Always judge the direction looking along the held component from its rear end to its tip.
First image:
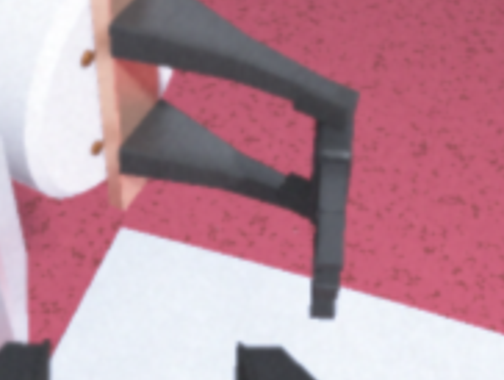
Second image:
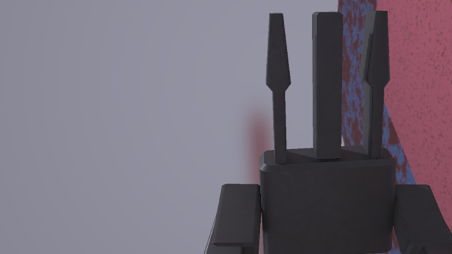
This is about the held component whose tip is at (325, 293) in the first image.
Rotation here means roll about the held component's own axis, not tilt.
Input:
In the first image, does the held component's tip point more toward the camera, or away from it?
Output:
toward

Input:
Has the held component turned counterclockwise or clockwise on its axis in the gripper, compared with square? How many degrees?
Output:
4 degrees clockwise

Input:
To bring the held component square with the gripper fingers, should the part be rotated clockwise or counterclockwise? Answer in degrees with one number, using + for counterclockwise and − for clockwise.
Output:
4
